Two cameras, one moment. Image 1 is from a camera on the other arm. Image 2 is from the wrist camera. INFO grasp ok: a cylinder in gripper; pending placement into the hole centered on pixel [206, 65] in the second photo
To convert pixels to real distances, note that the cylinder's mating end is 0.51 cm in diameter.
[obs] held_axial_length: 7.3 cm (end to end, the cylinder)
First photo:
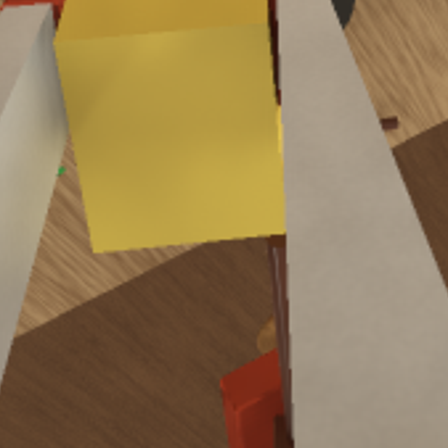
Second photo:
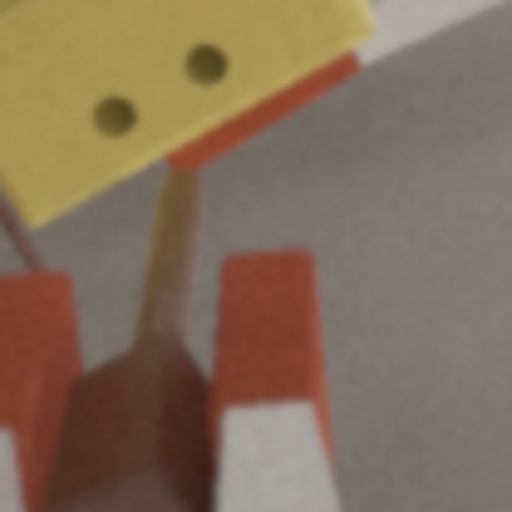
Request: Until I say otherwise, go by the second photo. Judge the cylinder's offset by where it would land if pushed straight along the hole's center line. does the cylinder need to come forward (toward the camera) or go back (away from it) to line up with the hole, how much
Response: forward, 7.4 mm

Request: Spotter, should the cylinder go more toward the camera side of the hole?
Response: Yes
